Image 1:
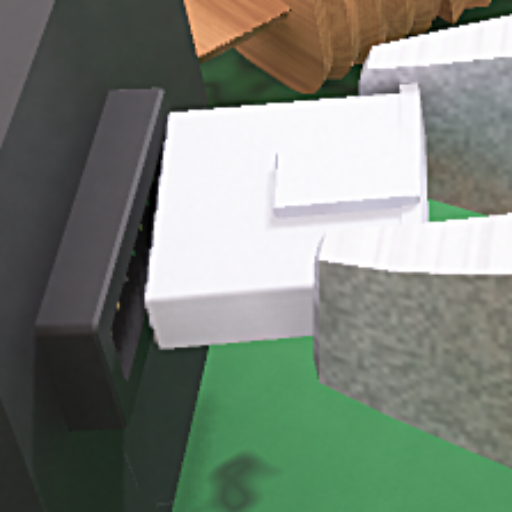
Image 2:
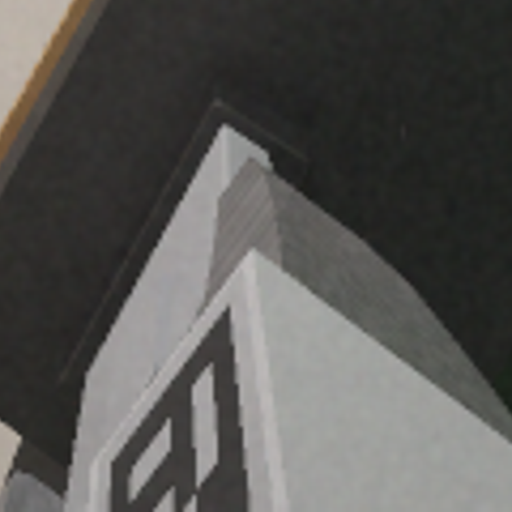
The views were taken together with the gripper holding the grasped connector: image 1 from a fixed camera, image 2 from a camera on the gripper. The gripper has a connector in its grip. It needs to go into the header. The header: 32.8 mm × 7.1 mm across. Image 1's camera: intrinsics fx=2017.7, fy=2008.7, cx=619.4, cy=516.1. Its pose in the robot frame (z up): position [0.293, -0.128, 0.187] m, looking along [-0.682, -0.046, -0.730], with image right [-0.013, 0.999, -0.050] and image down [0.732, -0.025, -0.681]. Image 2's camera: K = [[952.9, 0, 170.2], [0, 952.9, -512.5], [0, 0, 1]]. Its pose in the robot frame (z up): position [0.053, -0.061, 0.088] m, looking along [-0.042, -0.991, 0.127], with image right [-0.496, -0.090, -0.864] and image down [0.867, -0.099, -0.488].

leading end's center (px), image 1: (163, 226)
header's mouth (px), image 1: (147, 252)
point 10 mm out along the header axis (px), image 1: (242, 249)
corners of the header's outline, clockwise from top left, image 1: (166, 129), (180, 182), (126, 384), (110, 331)
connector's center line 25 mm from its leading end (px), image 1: (402, 205)
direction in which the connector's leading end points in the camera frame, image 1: [-1.00, 0.09, -0.02]
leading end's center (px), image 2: (179, 264)
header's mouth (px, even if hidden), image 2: (184, 278)
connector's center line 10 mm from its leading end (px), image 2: (176, 321)
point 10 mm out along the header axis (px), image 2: (177, 343)
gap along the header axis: 2 mm
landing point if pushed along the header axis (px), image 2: (180, 254)
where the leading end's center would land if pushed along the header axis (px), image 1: (147, 226)
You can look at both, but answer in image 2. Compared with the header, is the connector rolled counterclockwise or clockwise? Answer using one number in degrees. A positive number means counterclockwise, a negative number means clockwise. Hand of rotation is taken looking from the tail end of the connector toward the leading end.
-1
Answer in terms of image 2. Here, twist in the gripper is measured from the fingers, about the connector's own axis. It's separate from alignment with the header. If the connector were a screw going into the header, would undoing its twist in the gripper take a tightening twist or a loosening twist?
It would take a tightening twist of 7 degrees.
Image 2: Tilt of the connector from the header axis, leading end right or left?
left
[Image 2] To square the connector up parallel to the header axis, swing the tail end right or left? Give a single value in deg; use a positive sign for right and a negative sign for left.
-2
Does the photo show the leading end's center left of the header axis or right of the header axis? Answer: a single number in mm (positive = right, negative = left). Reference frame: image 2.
-1
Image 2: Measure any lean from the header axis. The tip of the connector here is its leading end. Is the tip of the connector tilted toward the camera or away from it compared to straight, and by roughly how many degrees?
Away from the camera, 5°
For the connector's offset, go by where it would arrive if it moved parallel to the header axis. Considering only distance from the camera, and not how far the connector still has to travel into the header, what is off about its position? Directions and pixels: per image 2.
It is too close to the camera
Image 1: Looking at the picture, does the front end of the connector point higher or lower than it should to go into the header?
lower
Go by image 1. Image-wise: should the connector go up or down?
Down
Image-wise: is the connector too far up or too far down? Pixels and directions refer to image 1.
Too far up
